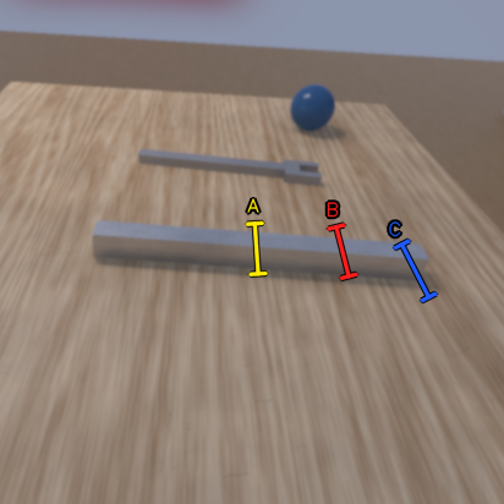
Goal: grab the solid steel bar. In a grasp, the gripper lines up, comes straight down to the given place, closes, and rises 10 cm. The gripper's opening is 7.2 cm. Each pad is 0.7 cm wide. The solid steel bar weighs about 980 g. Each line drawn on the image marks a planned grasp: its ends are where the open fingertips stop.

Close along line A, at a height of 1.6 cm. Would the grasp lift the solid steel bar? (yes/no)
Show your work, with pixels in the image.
Open fingertips: [258, 273] and [254, 223]
Way in: clear.
The fingers overlap it by 0.6 cm from their tips.
Width at the pads: 2.1 cm
Once gripped, the pads press on it head-on.
Weight: about 980 g
Center of mass: [256, 250], 0.1 cm horizontally from the middle of where it's gripped
The pads can hold that.
Answer: yes
